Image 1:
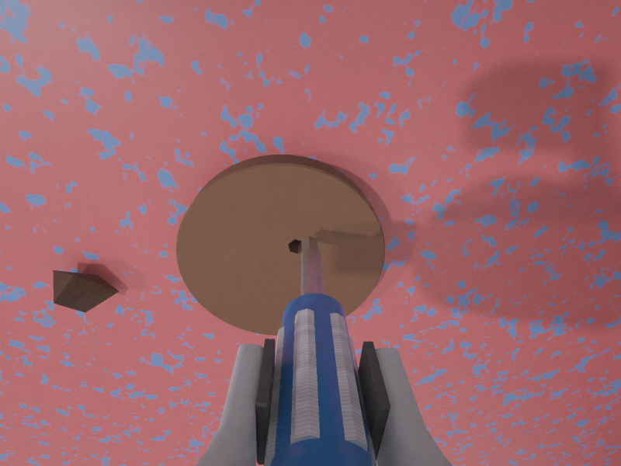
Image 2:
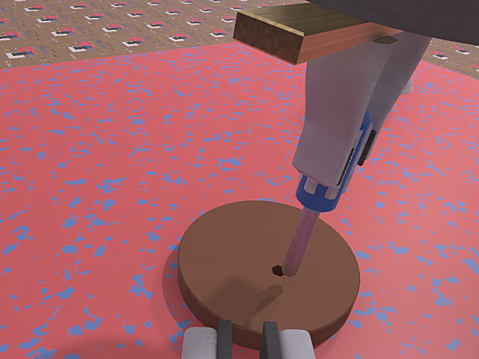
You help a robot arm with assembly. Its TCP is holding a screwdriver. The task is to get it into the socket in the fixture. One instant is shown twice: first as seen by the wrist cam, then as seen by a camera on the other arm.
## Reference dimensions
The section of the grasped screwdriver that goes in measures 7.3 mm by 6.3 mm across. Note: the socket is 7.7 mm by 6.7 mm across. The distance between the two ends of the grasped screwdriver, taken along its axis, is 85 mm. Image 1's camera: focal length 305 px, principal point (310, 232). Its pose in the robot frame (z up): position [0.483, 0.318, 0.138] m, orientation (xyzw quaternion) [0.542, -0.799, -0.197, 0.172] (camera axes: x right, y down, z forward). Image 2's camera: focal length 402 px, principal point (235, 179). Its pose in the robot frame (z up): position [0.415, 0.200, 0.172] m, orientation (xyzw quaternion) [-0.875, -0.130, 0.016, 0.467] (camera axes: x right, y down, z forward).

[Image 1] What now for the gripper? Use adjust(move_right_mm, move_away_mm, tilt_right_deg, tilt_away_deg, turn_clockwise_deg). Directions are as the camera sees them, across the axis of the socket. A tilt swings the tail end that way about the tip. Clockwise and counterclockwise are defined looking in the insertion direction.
adjust(-5.9, 6.5, 2, 4, 1)
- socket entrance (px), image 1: (296, 246)
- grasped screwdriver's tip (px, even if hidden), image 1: (310, 243)
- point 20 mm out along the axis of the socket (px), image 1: (297, 275)
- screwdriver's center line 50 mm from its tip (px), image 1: (314, 334)
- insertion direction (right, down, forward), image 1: [-0.06, -0.50, 0.86]
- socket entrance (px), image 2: (279, 270)
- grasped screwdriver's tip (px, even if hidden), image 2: (288, 272)
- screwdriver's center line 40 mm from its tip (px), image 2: (313, 206)
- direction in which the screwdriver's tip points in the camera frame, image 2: [-0.18, 0.80, 0.57]
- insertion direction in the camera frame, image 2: [-0.09, 0.82, 0.56]
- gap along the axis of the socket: 8 mm
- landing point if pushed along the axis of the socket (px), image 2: (285, 284)
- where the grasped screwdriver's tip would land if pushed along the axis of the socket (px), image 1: (309, 232)
